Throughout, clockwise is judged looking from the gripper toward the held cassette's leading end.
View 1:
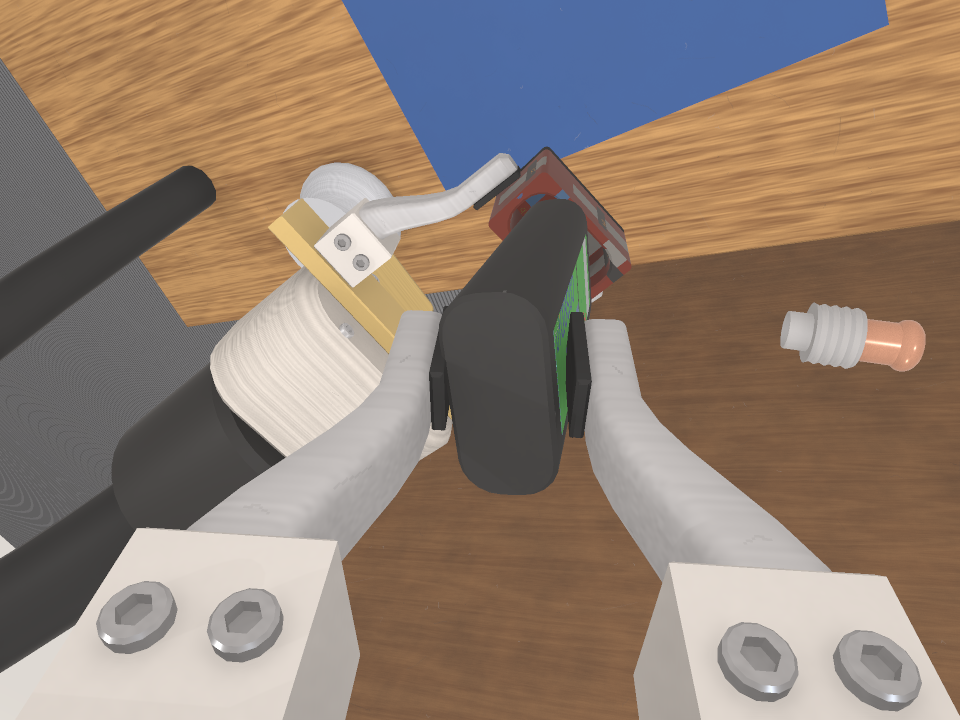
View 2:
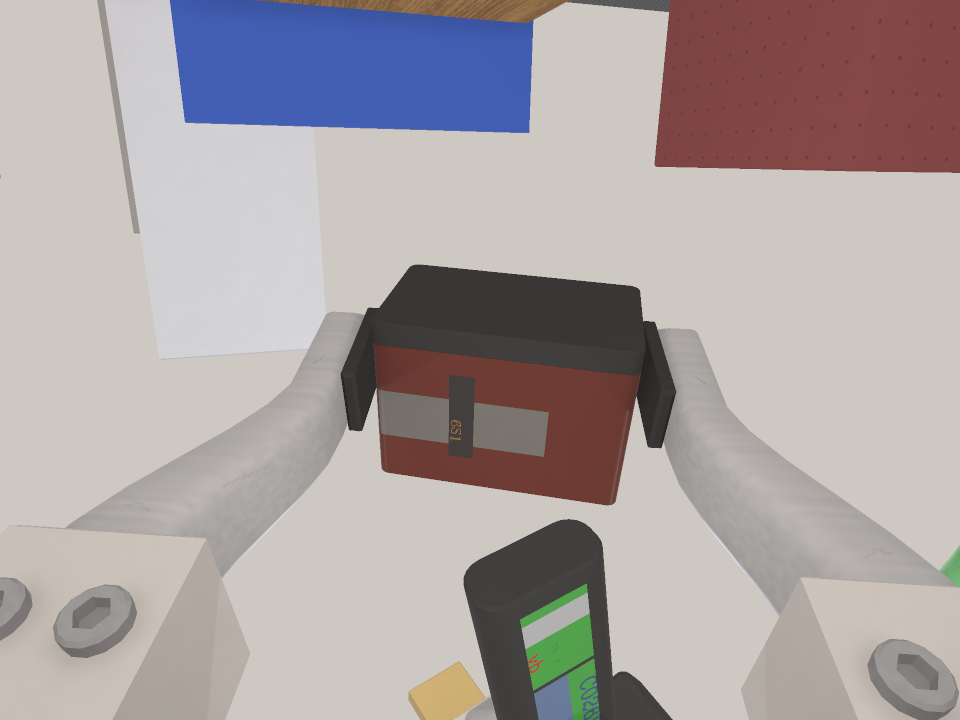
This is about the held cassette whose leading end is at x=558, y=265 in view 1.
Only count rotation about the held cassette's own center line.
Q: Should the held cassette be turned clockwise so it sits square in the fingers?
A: Yes

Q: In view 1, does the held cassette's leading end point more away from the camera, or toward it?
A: Away
